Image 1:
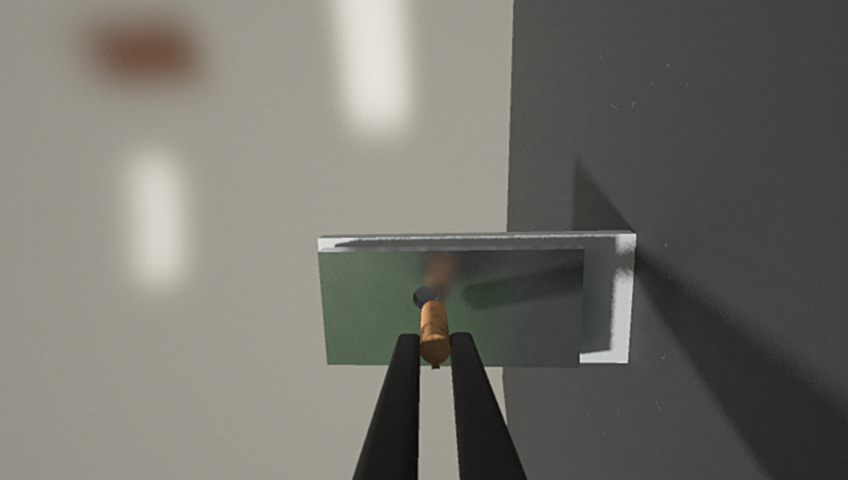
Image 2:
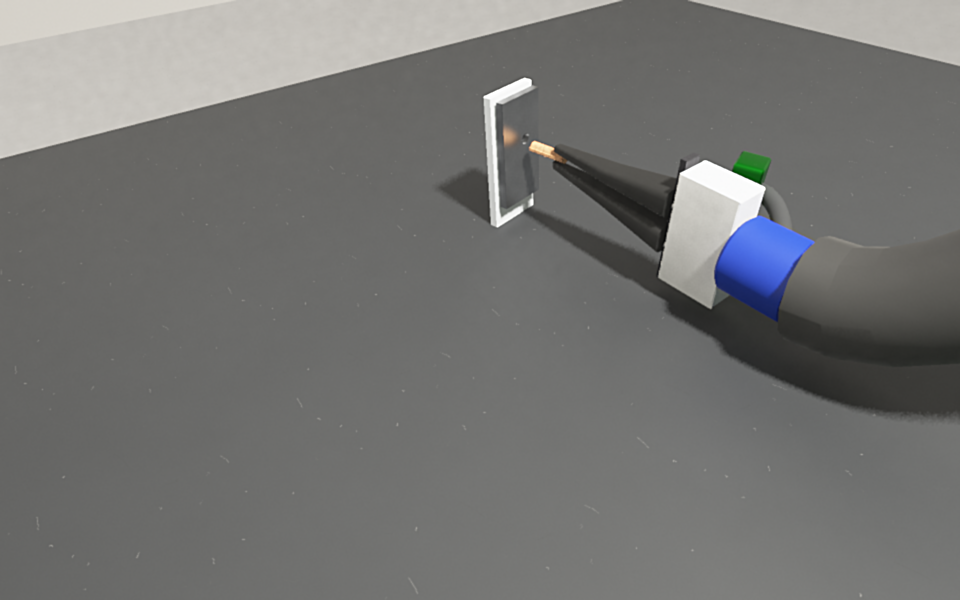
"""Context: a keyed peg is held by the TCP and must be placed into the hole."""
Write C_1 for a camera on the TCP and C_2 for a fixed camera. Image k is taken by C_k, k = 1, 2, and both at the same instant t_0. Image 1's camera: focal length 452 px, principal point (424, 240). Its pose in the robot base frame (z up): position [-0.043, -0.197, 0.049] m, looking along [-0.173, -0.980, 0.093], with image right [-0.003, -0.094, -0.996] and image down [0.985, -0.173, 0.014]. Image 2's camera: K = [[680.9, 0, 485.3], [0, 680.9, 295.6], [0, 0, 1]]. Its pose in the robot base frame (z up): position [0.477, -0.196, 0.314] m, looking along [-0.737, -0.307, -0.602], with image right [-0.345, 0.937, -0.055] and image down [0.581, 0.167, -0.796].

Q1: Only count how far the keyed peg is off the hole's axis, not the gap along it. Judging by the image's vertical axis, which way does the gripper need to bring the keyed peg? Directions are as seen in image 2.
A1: Up

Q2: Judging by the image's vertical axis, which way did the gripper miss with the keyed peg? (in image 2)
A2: Down

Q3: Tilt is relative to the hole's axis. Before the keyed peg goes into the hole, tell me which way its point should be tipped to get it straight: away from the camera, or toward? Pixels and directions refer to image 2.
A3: Away

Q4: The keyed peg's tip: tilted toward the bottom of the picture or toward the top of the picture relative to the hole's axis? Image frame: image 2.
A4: up

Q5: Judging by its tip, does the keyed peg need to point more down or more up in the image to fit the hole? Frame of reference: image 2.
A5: down

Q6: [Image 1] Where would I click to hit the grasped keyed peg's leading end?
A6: (434, 312)

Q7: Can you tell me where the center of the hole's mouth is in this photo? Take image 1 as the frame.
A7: (424, 298)

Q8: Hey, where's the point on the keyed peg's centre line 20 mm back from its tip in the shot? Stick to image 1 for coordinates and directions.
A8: (434, 332)

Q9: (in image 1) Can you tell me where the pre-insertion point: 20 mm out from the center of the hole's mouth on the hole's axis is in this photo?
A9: (419, 318)

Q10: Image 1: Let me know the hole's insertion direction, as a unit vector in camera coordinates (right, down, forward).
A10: [0.09, -0.21, 0.97]

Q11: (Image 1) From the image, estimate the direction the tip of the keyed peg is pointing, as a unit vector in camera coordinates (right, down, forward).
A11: [0.01, -0.15, 0.99]

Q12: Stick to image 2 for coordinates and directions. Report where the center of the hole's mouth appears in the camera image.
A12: (525, 138)

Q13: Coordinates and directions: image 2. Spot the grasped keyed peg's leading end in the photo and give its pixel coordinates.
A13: (533, 146)

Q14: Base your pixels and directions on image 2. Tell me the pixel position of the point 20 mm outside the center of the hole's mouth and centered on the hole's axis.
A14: (543, 144)

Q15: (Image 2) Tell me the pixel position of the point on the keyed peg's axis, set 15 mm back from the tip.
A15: (547, 151)

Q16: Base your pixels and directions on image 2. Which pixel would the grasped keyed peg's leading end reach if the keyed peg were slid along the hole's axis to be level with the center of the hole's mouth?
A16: (524, 143)

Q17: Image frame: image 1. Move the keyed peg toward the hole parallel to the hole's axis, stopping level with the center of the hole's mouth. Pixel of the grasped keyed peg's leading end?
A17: (435, 302)

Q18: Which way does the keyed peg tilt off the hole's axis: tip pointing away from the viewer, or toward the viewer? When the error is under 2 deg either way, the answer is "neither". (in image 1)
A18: away

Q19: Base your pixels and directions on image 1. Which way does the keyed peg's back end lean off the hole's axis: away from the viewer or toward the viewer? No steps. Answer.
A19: toward
